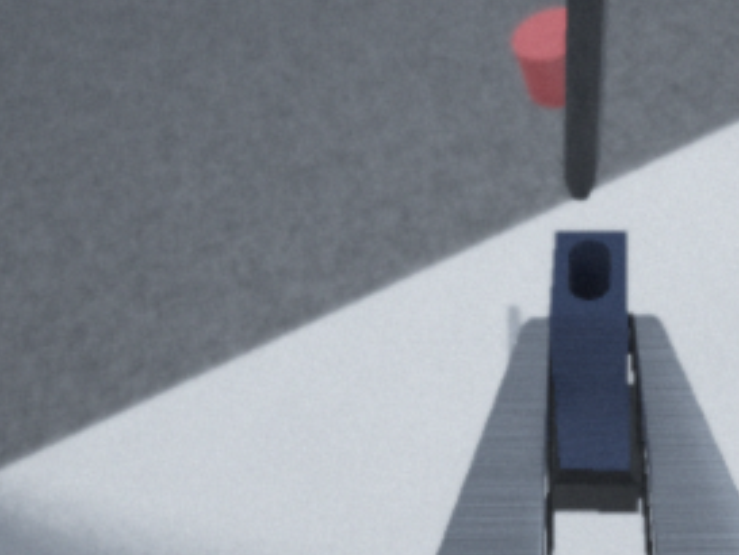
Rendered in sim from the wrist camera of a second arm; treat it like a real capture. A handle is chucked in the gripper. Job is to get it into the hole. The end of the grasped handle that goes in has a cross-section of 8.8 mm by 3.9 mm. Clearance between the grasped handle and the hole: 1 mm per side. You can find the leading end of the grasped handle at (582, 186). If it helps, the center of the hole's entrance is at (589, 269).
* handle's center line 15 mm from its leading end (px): (585, 89)
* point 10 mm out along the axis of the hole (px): (587, 217)
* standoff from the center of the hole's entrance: 0.0222 m
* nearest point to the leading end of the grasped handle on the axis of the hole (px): (584, 147)
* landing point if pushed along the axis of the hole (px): (587, 309)

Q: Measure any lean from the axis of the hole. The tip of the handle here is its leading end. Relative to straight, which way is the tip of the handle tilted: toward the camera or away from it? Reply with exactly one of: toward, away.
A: away

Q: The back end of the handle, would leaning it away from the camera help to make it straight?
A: Yes

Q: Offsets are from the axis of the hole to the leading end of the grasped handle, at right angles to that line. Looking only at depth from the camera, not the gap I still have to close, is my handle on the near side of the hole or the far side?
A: It's on the near side.

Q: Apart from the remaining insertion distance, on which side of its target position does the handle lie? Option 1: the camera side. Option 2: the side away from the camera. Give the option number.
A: 1

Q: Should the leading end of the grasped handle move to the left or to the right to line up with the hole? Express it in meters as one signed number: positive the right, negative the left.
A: 0.0005

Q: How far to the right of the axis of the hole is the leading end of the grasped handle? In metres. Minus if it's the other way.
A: -0.0005

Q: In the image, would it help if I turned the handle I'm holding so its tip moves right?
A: Yes

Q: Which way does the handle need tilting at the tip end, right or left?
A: Right
